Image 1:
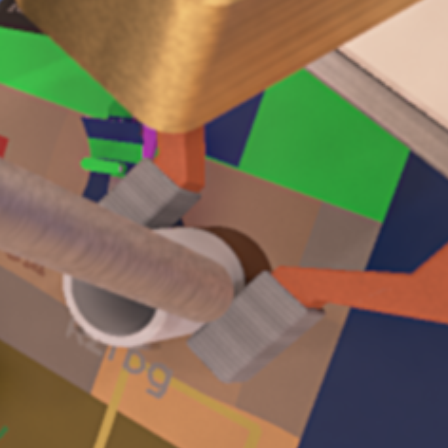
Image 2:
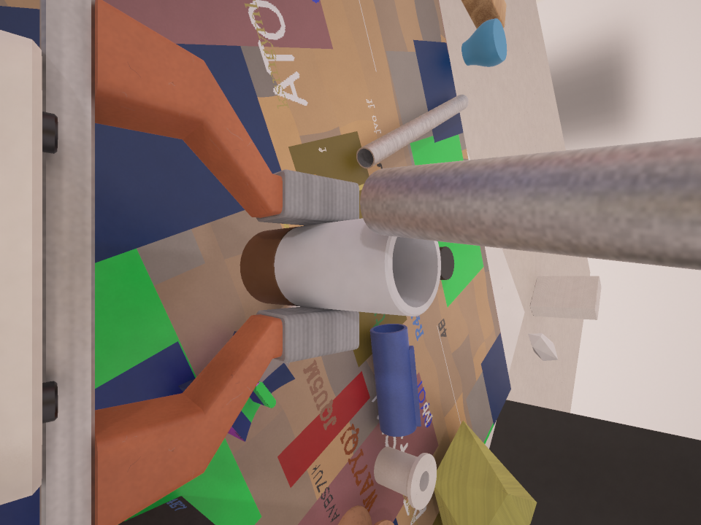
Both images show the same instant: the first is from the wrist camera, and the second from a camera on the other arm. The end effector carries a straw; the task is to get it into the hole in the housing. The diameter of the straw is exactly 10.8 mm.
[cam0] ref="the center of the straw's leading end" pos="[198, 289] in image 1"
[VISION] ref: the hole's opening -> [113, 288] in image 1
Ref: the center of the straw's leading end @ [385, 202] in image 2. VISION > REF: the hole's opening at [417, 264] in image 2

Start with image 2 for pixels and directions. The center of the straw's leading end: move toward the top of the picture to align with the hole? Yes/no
No
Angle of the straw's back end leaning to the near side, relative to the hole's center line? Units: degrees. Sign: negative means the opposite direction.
12
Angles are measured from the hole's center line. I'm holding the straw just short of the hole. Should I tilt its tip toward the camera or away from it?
Toward the camera.
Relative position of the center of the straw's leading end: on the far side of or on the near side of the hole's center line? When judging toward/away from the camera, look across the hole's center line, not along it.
Near side
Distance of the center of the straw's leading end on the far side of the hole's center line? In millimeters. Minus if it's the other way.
-11
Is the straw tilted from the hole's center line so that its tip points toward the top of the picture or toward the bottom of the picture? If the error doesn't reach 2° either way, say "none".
Up
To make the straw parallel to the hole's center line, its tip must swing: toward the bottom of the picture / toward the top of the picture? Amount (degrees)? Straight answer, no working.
Down, 8°
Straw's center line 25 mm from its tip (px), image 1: [128, 259]
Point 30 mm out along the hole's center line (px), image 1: [17, 301]
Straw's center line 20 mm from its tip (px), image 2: [497, 203]
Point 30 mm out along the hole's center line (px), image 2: [607, 260]
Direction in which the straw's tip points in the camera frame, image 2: [-0.61, -0.14, 0.78]
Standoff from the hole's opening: 1 mm
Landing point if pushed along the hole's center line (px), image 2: [378, 203]
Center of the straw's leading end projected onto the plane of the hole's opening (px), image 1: [202, 288]
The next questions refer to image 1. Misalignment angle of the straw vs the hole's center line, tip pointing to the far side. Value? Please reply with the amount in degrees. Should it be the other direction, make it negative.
4
